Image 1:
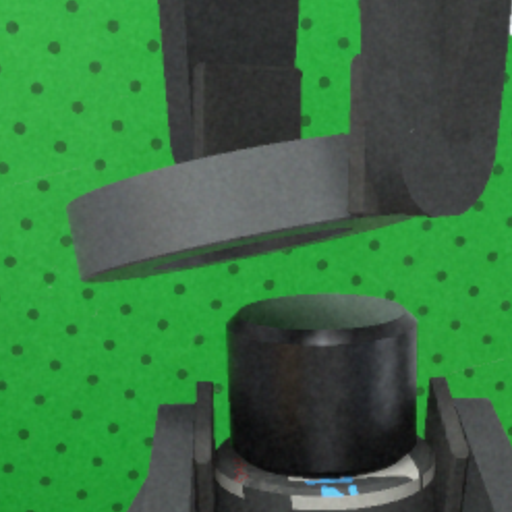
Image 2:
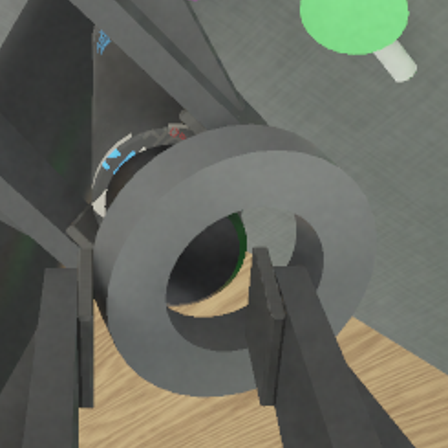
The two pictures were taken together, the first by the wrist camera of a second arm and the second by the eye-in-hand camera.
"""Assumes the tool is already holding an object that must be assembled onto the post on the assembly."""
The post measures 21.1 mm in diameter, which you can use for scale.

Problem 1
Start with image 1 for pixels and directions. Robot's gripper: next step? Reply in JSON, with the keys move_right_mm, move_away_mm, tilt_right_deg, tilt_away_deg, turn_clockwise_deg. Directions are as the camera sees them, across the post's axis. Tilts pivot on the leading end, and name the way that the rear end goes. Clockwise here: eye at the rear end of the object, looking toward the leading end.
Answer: {"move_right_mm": 7.3, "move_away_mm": -0.8, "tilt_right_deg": 10, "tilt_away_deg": -12, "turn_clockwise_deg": 0}
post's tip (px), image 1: (320, 310)
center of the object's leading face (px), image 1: (252, 249)
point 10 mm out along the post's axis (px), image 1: (319, 220)
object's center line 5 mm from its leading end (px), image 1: (243, 204)
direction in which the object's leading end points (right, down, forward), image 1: [0.20, 0.98, 0.01]
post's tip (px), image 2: (176, 252)
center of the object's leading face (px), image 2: (222, 249)
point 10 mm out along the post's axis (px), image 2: (182, 291)
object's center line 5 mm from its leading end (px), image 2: (236, 269)
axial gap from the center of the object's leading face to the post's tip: 6.9 mm
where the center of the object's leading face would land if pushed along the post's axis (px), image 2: (216, 224)
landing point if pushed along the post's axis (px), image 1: (254, 310)
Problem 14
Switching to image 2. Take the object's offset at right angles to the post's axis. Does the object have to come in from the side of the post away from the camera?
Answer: No
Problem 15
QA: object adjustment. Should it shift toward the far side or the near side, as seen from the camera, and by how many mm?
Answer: Far side, 3.5 mm
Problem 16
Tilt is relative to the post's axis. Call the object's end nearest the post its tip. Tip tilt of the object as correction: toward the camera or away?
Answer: As correction, the tip should be tilted 4° away from the camera.
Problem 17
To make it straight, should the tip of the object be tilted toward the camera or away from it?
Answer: The tip should be tilted 4° away from the camera.
